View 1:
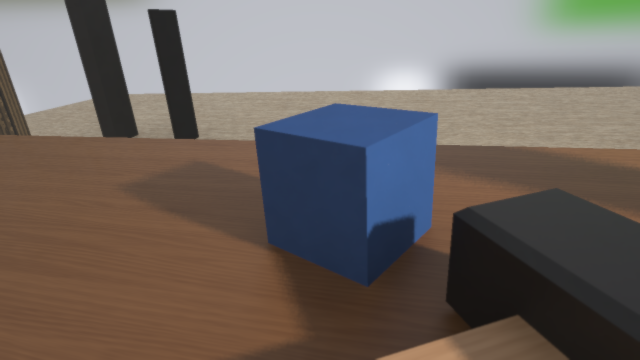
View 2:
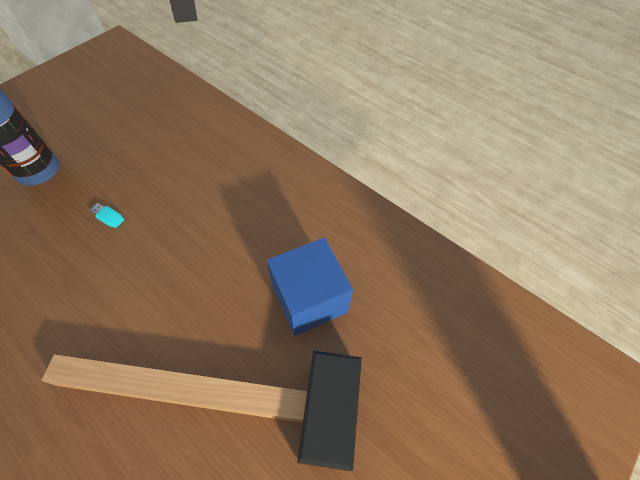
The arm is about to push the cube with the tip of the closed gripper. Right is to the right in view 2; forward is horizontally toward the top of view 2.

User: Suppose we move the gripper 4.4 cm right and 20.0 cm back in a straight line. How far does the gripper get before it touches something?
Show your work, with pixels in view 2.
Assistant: Path of the gripper's tip: [185, 17] to [203, 268]
Height above the table: 20.6 cm to 20.6 cm
Nothing is in the way.
Answer: All the way
